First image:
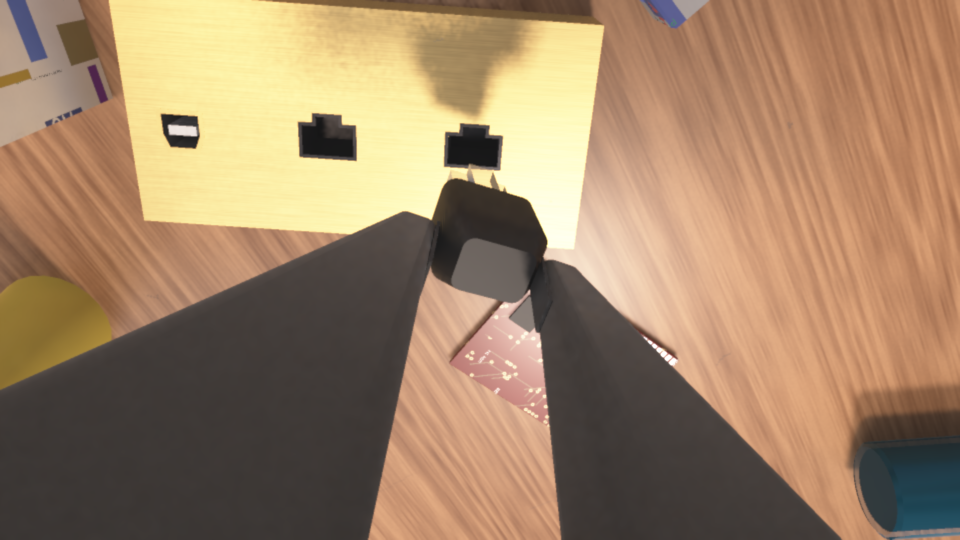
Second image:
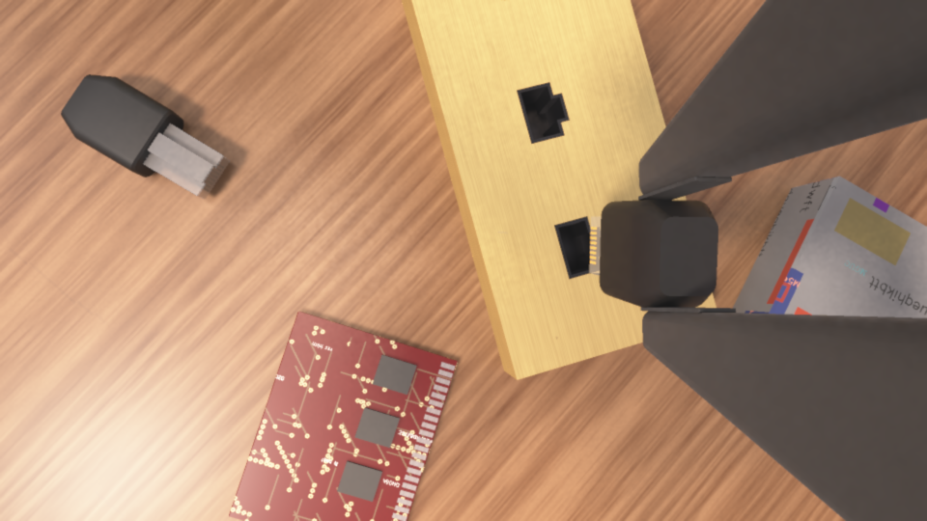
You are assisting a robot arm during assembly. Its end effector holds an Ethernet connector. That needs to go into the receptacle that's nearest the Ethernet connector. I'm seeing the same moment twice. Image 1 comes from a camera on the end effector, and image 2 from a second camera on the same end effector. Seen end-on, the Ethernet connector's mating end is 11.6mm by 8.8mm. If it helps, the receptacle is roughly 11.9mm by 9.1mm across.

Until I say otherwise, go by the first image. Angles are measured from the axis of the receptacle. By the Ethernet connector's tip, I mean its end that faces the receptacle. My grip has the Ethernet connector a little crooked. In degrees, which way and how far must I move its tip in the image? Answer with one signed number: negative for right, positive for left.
-7°
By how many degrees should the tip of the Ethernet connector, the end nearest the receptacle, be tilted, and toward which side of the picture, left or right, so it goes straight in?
7° to the right
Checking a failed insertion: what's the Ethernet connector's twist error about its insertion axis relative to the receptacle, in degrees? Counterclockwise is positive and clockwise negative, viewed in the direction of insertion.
-15°
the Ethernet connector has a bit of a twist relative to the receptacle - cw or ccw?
cw
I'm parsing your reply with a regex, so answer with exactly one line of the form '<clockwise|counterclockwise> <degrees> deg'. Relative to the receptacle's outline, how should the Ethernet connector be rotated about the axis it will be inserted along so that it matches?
counterclockwise 15 deg
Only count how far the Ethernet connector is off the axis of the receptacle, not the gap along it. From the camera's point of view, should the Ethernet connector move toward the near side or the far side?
Toward the near side.
